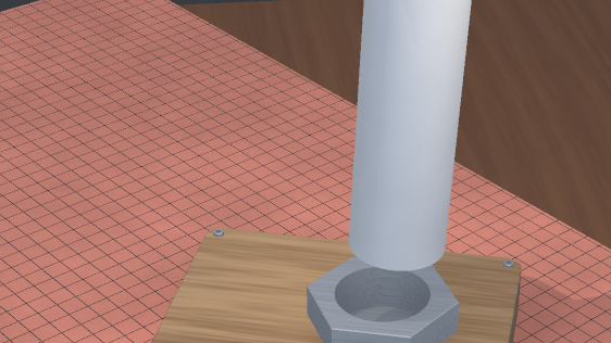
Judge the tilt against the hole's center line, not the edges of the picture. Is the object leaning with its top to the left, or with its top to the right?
Top to the right
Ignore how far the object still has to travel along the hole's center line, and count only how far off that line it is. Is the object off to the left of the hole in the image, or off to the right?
It's off to the right.
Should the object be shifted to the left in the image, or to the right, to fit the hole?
It should be shifted to the left.
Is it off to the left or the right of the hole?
right
